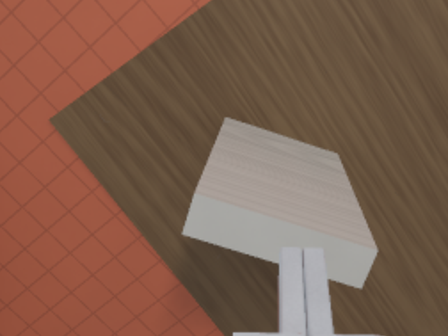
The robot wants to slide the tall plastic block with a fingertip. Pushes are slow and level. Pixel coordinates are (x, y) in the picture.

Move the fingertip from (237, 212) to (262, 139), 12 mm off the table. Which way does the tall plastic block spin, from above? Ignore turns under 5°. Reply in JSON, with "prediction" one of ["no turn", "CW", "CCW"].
{"prediction": "CW"}
